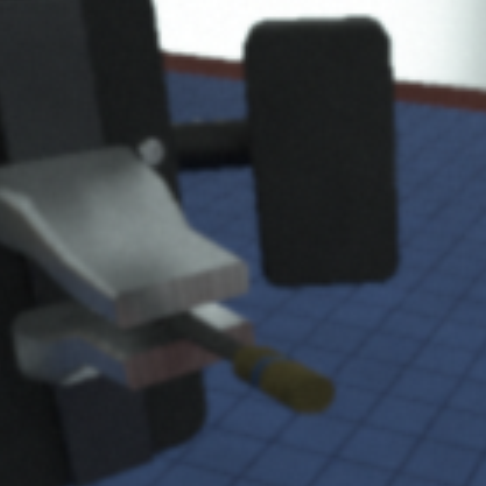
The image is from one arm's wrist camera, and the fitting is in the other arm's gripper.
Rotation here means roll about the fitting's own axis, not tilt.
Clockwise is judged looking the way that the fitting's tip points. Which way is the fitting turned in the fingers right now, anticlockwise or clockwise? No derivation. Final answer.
Anticlockwise
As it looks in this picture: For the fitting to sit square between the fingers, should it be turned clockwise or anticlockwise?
Anticlockwise
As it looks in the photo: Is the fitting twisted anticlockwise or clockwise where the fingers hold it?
Clockwise
